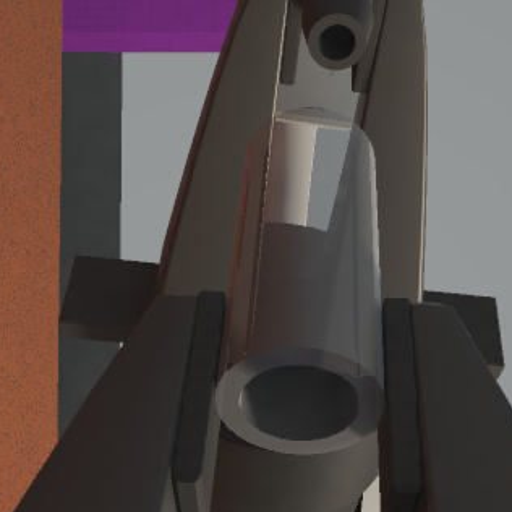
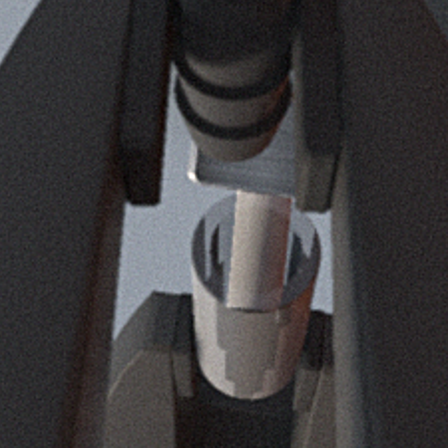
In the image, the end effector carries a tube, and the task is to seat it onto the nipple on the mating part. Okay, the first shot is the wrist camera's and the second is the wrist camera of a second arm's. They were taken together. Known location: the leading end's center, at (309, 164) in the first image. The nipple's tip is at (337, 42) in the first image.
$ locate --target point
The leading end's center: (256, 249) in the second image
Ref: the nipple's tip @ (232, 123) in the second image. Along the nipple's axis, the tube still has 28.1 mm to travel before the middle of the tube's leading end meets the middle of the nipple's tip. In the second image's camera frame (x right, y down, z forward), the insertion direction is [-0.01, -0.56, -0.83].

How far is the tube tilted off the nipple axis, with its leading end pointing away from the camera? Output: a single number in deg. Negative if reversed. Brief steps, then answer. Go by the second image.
Leading end at (256, 249)
30 mm back along its center line: (249, 333)
If it were straight, that would be at (249, 333)
The difference has a component of 0.0 px toward the camera
At about 7.13 px/mm, that's 0.0 / 7.13 = 0.0 mm
Its back end leans asin(0.0 / 30) = 0° that way
Answer: 0
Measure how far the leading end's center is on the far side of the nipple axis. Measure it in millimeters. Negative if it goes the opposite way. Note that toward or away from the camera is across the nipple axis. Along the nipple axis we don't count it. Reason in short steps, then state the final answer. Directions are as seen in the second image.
Leading end at (256, 249), nipple at (232, 123)
Gap along the axis ≈ 28.1 mm
Pushed straight on, it lands at (265, 127)
Its miss has a component of 2.0 px toward the camera
Scale that way ≈ 9.65 px/mm
Offset = 2.0 / 9.65 = 0.2 mm
Answer: -0.2
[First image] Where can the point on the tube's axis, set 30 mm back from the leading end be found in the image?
(301, 359)
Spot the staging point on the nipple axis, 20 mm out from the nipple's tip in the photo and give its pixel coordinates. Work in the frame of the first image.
(336, 125)
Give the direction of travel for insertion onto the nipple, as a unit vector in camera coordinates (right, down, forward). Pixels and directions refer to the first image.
[0.06, -0.78, 0.62]
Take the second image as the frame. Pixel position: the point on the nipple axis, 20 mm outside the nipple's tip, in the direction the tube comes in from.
(230, 216)
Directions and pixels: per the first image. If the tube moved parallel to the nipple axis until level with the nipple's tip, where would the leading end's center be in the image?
(315, 42)
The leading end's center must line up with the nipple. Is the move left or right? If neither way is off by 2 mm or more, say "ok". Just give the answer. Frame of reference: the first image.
right
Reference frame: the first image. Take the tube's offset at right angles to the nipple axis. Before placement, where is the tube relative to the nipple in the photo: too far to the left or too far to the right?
It's too far to the left.
